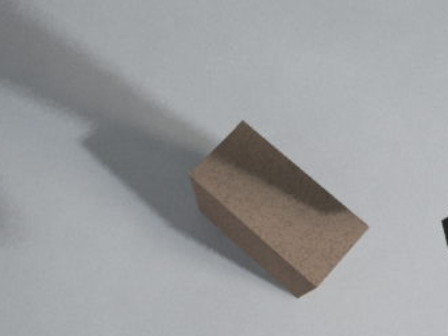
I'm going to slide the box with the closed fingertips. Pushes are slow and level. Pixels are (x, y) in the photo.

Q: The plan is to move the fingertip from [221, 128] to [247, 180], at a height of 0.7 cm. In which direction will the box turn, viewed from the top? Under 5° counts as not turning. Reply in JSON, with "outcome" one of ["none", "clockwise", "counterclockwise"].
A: {"outcome": "none"}
